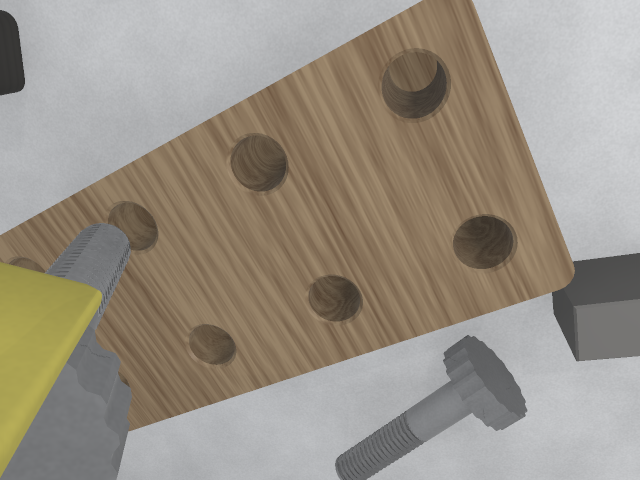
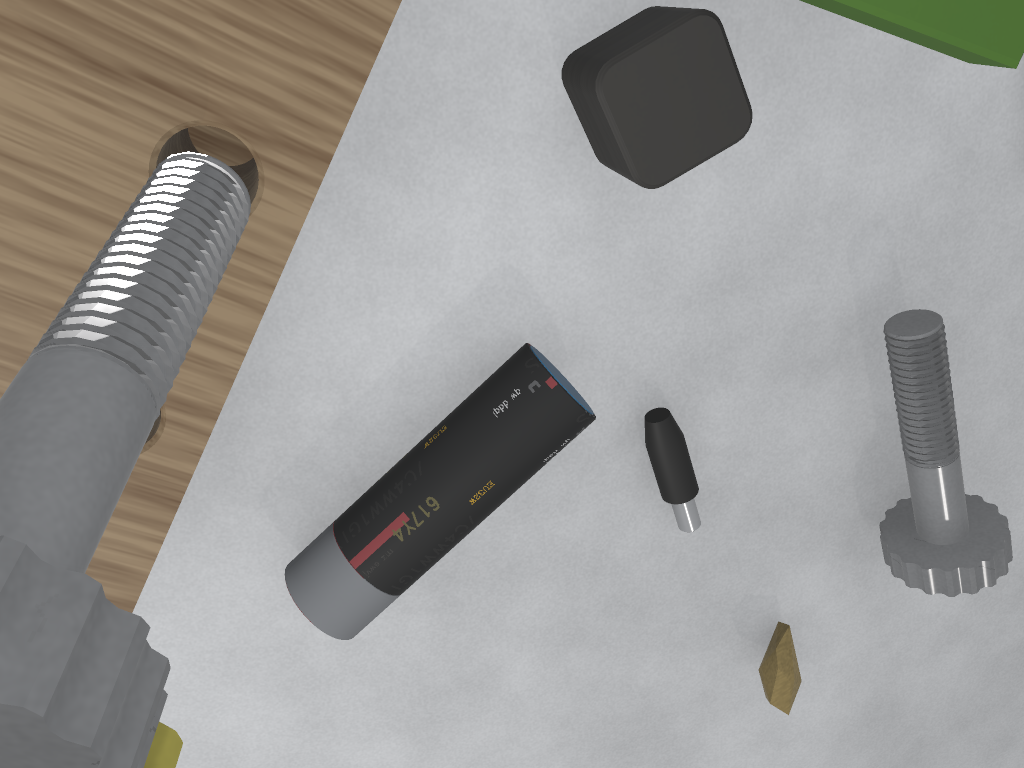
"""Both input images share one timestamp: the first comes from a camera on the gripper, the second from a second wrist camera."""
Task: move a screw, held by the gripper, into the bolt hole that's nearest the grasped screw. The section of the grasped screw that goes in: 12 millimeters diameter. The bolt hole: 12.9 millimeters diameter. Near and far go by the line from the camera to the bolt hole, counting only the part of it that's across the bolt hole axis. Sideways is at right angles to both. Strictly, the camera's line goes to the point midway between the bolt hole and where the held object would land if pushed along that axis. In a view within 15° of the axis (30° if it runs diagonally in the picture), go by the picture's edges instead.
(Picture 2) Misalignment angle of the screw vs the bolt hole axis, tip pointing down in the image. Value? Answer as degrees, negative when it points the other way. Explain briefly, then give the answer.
Tip at (202, 195)
50 mm back along its center line: (15, 529)
If it were straight, that would be at (139, 359)
The difference has a component of 181.0 px down in the image
At about 12.59 px/mm, that's 181.0 / 12.59 = 14.4 mm
Its rear end leans asin(14.4 / 50) = 17° that way, so its tip points up in the image
Final answer: -17
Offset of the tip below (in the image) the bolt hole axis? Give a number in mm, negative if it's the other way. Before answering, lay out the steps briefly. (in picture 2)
Tip at (202, 195), bolt hole at (207, 177)
Gap along the axis ≈ 11.5 mm
Pushed straight in, it lands at (209, 176)
Its miss has a component of 0.7 px up in the image
Scale that way ≈ 7.77 px/mm
Offset = 0.7 / 7.77 = 0.1 mm
Final answer: -0.1
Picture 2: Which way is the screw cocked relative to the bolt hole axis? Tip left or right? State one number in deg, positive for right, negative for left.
14
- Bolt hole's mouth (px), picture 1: (130, 228)
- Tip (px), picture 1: (103, 247)
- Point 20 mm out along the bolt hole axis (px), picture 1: (83, 264)
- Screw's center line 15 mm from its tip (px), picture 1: (88, 270)
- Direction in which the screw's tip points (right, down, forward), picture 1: [-0.20, -0.30, 0.93]
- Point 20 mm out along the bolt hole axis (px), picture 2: (193, 213)
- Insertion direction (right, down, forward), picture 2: [-0.22, -0.41, 0.89]
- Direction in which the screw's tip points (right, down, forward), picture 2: [0.02, -0.66, 0.75]
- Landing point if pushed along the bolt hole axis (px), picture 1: (129, 227)
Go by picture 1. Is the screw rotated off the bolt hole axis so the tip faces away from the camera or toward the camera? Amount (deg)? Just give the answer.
Away, 21°
